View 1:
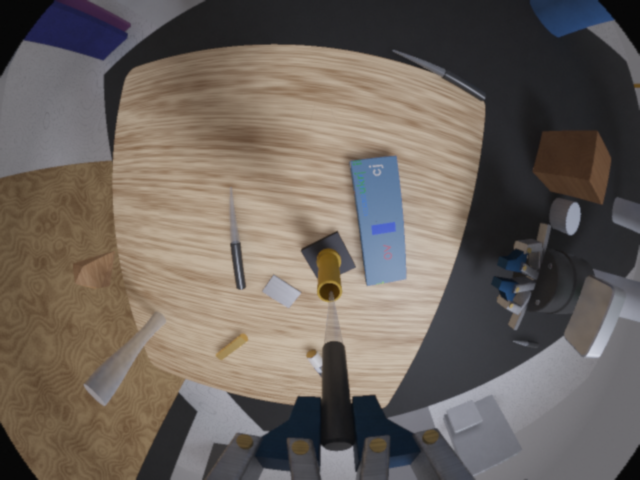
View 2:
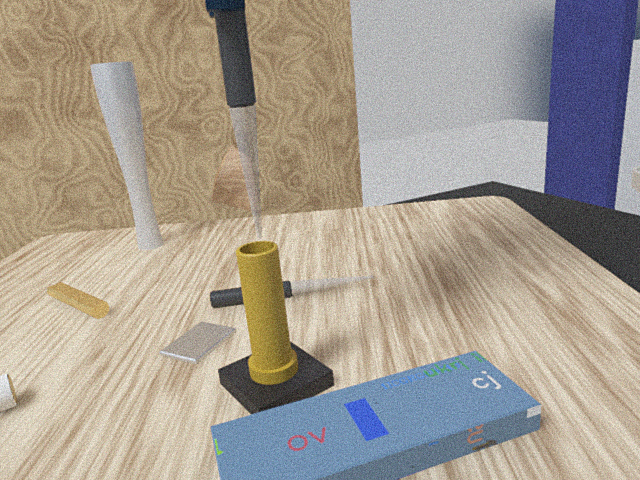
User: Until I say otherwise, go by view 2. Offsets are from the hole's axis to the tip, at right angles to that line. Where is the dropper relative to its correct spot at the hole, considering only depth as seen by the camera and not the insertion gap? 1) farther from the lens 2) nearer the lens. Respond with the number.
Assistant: 2
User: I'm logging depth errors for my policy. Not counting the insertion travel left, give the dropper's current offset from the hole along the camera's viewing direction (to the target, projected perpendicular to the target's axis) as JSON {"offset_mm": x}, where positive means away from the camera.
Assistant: {"offset_mm": -1.0}
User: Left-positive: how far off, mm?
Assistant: -1.7 mm
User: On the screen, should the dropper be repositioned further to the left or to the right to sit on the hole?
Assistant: It should be repositioned further to the left.
